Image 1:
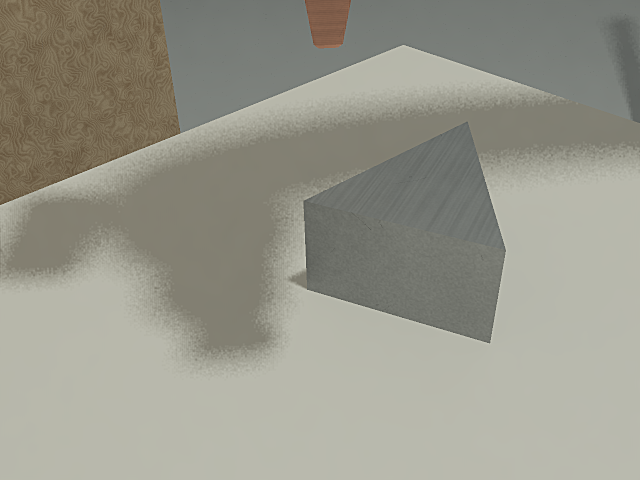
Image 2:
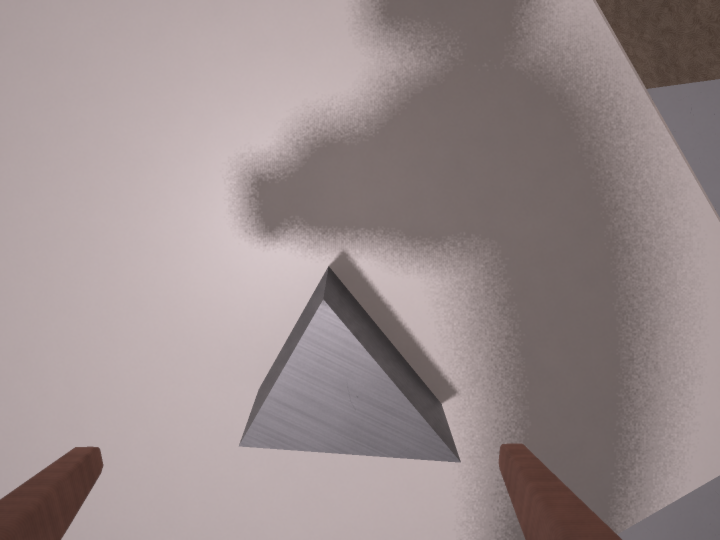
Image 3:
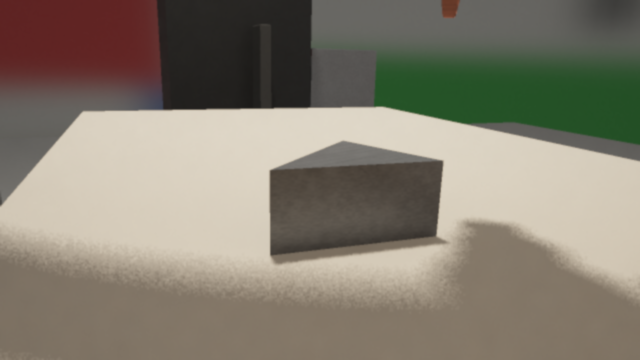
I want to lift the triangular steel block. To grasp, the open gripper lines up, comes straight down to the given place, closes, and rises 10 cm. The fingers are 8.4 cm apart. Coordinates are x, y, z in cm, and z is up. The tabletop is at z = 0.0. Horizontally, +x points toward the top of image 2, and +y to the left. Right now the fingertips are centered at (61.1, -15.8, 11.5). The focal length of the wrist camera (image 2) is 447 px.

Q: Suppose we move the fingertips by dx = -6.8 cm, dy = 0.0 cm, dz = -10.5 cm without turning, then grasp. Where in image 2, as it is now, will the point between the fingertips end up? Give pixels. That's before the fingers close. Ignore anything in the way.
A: (330, 419)

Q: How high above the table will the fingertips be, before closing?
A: 1.0 cm

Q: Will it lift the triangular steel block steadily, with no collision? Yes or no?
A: No
